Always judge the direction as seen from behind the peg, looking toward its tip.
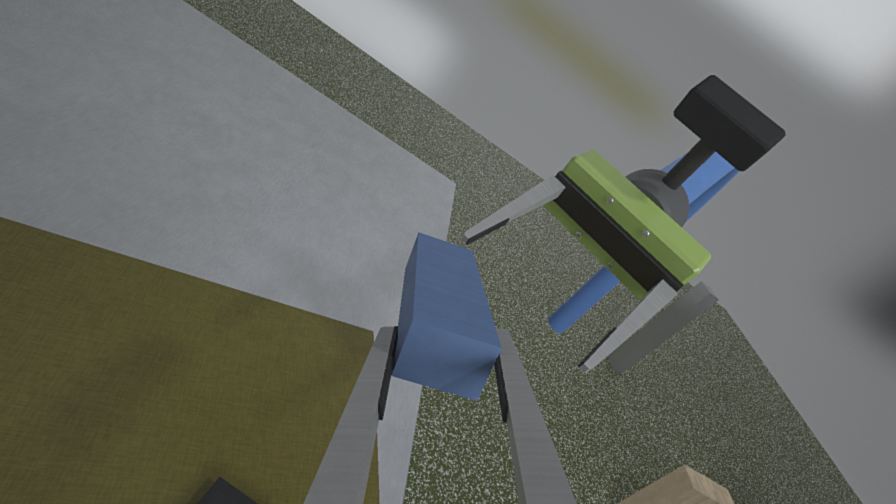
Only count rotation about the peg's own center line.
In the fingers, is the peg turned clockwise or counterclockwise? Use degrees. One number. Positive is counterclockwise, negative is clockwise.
-19

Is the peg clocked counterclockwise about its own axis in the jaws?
No

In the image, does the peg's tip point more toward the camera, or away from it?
Away
